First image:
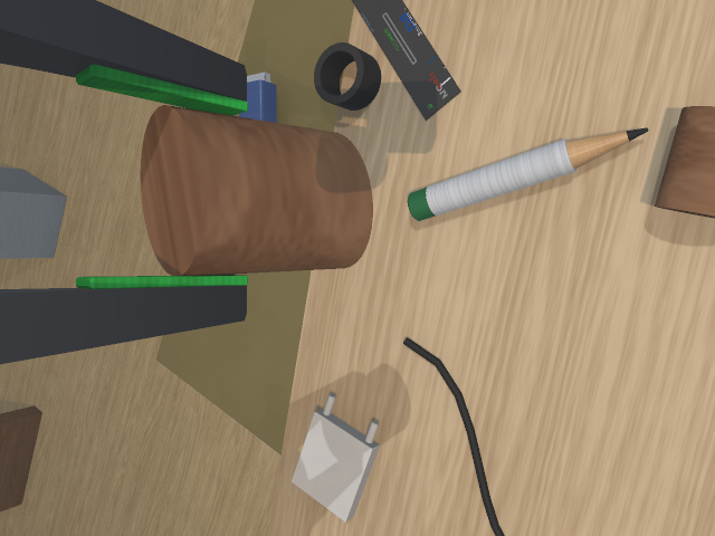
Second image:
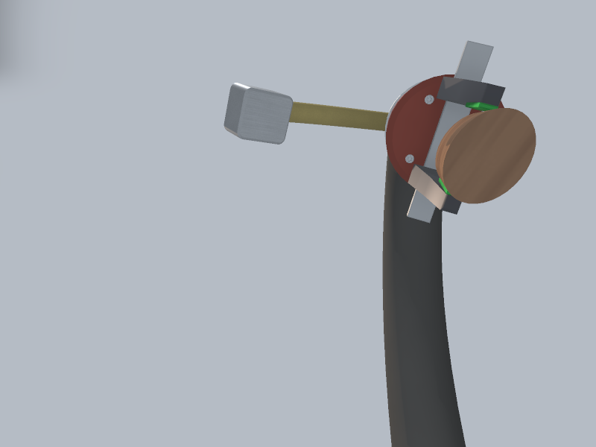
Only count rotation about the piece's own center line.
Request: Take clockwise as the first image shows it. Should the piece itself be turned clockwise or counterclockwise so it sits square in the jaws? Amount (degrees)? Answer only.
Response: Clockwise, 16.9 deg
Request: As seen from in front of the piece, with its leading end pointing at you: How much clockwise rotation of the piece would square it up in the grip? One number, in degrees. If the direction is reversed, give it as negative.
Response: -16.9
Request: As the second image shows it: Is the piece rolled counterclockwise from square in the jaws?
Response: No
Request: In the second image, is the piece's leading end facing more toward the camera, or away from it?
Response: Toward
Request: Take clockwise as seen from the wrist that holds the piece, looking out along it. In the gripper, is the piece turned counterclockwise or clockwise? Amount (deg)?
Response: Counterclockwise, 16.9 deg
